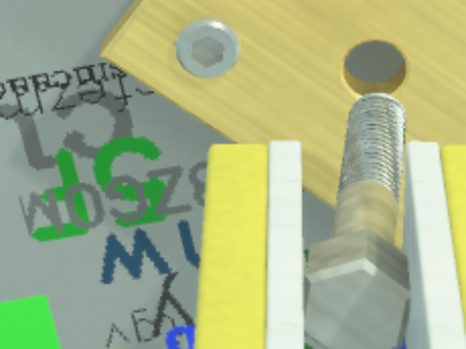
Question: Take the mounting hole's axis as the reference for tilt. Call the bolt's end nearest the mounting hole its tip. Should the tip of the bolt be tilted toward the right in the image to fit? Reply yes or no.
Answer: no
